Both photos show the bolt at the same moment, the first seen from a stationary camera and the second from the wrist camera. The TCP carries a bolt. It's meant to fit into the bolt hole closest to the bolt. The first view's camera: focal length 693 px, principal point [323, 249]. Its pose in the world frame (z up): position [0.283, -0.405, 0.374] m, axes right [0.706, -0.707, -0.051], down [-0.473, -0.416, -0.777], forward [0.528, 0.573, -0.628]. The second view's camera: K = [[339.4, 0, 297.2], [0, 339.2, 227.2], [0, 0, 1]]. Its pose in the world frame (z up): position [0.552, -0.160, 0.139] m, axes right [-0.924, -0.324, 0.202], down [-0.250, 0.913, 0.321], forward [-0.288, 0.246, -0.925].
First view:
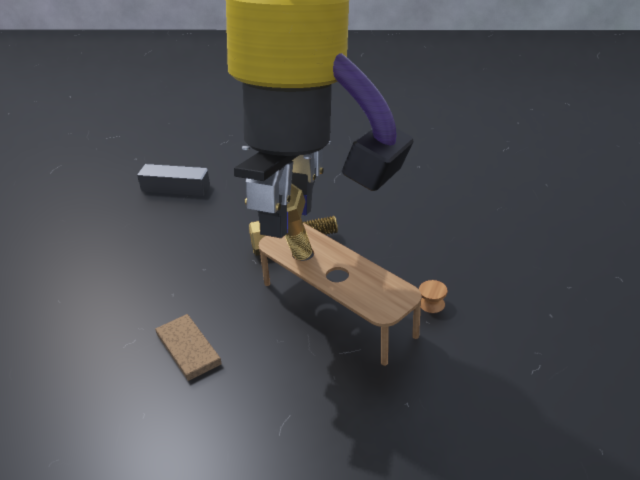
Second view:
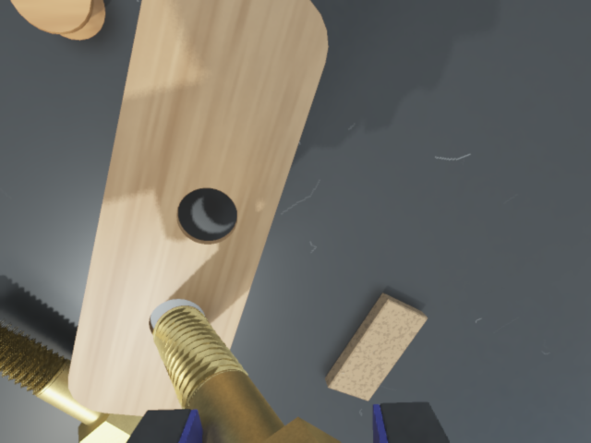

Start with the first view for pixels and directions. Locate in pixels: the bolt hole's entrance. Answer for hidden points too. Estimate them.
[303, 253]

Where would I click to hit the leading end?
[302, 251]

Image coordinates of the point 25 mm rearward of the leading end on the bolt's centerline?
[295, 234]

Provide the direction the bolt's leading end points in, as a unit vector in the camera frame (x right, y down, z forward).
[0.17, 0.50, 0.85]

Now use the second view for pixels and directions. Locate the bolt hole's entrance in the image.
[177, 323]

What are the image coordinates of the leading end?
[179, 328]

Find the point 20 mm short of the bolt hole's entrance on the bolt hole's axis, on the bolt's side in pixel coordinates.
[168, 367]

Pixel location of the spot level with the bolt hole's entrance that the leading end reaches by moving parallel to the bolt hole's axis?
[180, 322]

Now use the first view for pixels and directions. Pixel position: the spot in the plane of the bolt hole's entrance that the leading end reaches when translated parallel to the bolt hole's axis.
[302, 254]

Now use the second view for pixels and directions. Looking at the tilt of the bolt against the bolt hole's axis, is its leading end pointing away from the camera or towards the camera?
away

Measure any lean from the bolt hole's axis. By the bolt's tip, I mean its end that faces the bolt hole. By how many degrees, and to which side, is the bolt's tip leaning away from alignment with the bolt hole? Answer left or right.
20 degrees, left

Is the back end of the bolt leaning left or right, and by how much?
Right, 20°
